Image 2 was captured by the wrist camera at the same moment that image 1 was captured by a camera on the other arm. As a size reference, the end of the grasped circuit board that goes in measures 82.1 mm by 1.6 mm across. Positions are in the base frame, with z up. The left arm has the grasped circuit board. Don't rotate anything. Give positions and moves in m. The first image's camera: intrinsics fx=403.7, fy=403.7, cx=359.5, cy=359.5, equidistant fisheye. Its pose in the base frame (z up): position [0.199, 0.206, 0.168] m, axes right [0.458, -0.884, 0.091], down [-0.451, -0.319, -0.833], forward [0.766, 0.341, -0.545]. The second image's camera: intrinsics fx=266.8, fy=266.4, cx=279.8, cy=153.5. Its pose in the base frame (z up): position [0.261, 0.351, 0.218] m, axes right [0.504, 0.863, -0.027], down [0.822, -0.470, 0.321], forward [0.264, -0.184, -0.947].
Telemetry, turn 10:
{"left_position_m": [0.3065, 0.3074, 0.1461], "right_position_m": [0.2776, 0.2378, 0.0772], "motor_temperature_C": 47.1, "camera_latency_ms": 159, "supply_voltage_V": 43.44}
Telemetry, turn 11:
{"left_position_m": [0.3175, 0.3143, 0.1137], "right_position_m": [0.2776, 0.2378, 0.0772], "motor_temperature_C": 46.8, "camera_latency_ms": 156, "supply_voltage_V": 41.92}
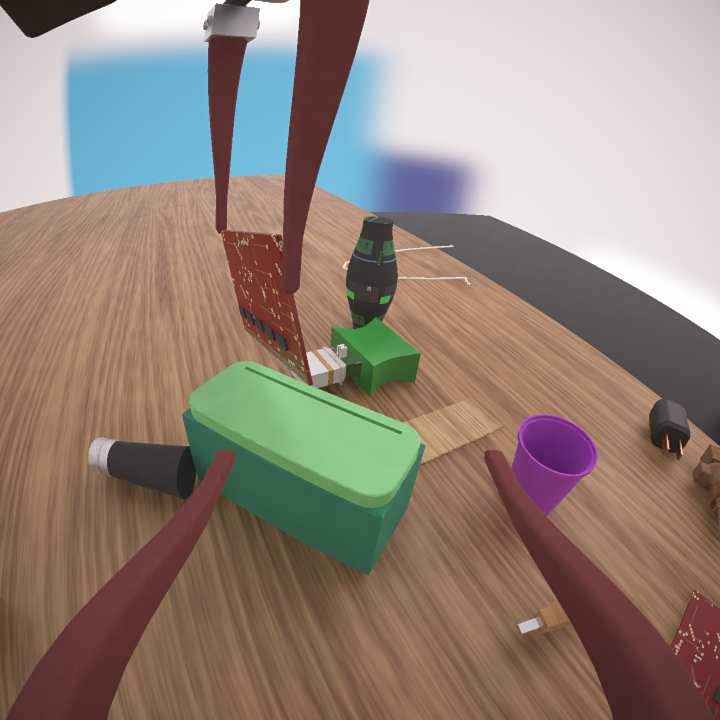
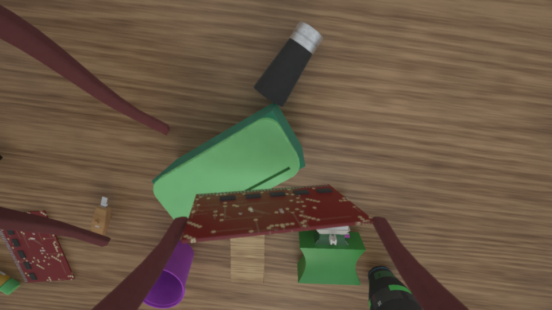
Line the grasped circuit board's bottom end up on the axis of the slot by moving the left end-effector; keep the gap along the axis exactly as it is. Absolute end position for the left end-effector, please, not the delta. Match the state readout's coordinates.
[0.3173, 0.2903, 0.1137]

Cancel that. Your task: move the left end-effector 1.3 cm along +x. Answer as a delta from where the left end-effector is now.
[0.0130, 0.0000, 0.0000]

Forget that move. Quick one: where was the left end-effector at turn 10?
[0.3065, 0.3074, 0.1461]
